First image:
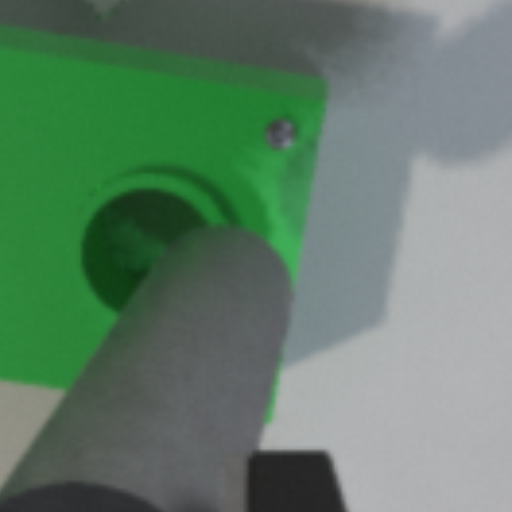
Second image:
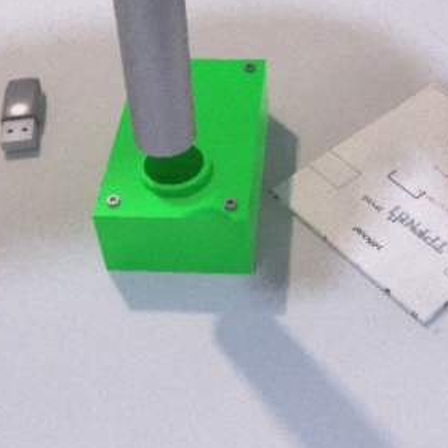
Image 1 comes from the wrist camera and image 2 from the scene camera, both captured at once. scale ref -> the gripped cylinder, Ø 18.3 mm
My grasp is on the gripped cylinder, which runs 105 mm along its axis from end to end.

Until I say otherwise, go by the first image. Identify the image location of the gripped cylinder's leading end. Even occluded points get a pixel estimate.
(221, 295)
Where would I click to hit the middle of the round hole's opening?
(149, 255)
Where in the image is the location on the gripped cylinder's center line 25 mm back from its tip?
(201, 340)
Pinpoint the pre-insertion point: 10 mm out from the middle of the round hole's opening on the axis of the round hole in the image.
(142, 272)
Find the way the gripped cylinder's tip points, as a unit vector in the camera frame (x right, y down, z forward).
[0.06, -0.22, 0.97]
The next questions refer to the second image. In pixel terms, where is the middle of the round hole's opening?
(173, 162)
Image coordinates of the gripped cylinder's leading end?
(165, 135)
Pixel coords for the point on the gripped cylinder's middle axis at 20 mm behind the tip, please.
(158, 81)
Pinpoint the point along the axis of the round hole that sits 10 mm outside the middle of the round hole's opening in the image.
(170, 140)
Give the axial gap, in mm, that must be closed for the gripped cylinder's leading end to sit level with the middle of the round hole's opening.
22.8 mm
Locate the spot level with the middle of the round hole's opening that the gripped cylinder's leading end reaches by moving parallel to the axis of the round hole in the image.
(174, 189)
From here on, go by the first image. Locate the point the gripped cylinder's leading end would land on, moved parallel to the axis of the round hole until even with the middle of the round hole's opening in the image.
(231, 256)
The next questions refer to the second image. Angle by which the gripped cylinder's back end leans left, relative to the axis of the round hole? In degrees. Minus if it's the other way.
-2
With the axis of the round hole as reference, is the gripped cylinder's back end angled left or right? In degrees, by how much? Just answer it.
2° right
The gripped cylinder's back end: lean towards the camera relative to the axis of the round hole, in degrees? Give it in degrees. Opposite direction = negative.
-2
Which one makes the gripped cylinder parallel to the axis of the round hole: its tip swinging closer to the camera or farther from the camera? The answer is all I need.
farther
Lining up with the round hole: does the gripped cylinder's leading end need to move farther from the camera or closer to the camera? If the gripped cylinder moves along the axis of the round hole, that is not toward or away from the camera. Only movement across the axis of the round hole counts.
farther
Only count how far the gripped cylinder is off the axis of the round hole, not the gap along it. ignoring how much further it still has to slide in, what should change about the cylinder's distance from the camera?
make it farther
